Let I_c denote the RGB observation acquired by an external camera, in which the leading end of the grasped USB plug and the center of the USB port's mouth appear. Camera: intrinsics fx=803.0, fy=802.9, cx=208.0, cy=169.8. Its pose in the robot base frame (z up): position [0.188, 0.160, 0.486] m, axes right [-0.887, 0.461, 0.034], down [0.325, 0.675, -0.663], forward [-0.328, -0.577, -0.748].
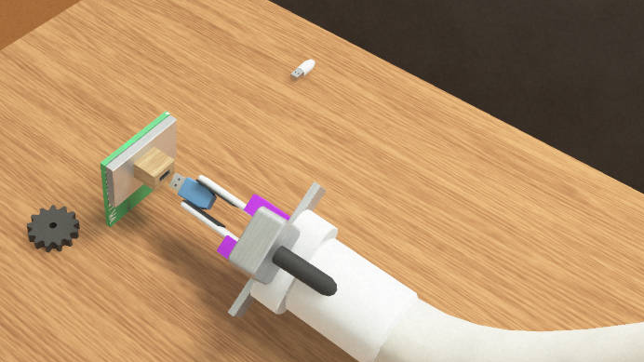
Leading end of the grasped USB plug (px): (173, 179)
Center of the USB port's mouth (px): (164, 175)
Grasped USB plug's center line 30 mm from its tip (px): (202, 197)
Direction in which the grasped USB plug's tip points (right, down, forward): [-0.77, -0.45, 0.46]
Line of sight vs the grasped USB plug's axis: 61°
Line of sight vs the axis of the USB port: 64°

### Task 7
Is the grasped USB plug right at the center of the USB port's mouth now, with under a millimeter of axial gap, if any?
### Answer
No
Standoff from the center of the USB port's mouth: 6.7 mm
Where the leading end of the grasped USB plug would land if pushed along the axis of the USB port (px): (166, 175)
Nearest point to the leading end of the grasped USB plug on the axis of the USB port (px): (171, 179)

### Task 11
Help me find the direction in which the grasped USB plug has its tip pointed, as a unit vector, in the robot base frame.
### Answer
[0.39, -0.92, -0.07]

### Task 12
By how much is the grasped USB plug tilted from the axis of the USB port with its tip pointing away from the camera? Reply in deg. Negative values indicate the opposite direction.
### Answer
4

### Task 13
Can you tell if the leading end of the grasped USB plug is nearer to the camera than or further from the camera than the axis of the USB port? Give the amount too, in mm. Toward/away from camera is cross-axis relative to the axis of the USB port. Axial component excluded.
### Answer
Further, 3.0 mm

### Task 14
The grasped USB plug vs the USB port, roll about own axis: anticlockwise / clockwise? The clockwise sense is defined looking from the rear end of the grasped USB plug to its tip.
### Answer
Anticlockwise

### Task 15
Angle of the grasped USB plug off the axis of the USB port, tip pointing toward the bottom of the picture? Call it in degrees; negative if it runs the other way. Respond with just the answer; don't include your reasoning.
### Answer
2

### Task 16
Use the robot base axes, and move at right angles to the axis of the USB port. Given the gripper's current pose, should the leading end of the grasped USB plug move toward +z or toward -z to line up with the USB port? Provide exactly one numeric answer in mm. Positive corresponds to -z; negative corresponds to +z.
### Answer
-2.0

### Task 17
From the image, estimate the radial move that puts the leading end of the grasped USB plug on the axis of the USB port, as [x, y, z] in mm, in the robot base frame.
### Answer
[2.2, 0.9, 2.0]

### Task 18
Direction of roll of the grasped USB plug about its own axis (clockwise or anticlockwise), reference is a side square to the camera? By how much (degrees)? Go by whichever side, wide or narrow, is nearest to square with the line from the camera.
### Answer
Hard to tell from this view: somewhere between 20° clockwise and 11° anticlockwise. A closer look or another angle would help.
